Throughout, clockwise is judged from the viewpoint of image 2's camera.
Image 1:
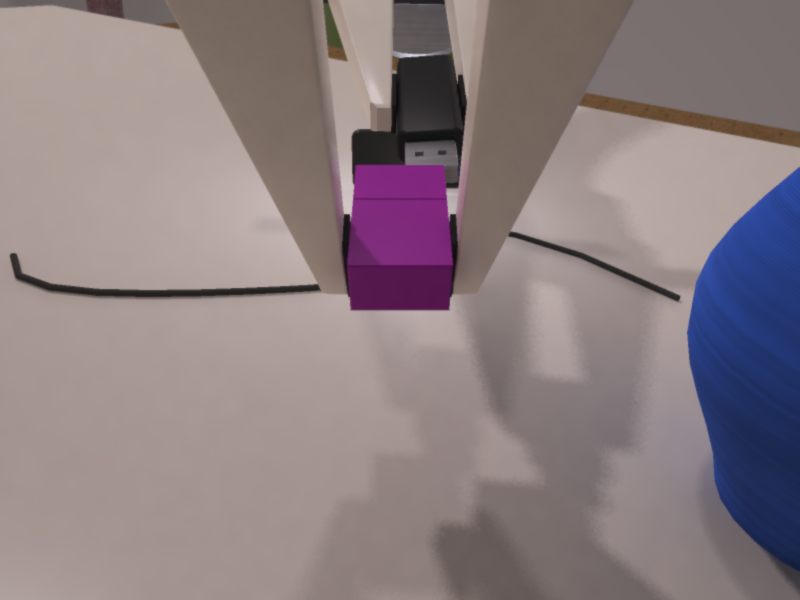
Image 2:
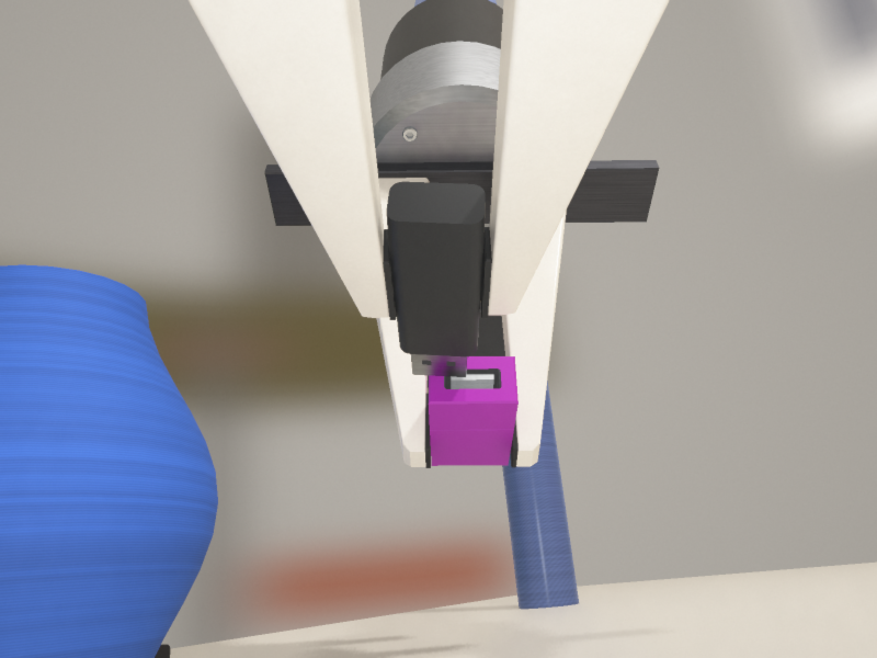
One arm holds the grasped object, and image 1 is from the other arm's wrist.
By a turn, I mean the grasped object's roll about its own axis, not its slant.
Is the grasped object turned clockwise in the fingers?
Yes
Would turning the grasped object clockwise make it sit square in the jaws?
No
